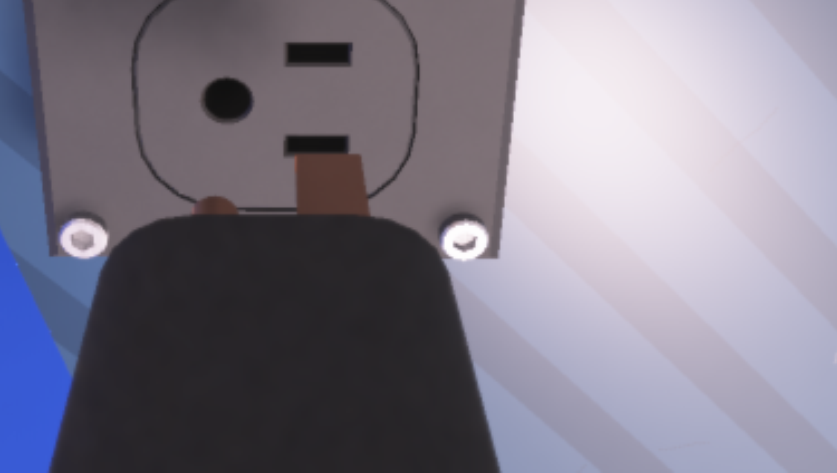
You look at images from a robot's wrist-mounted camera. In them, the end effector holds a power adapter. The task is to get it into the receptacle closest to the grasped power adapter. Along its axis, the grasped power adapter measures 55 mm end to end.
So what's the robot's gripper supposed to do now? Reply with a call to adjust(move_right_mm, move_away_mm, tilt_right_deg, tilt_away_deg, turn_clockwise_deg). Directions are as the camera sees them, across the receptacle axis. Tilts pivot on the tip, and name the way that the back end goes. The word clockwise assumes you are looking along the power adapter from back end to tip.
adjust(-0.1, 0.3, 0, 0, 0)

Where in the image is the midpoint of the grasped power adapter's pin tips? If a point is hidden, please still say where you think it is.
(274, 212)

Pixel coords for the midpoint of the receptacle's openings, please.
(275, 101)

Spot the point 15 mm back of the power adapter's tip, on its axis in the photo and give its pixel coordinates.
(274, 325)

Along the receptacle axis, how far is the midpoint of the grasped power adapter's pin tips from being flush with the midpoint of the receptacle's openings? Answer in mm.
22.0 mm

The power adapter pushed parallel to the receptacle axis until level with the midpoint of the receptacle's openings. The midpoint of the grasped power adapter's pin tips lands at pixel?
(275, 98)
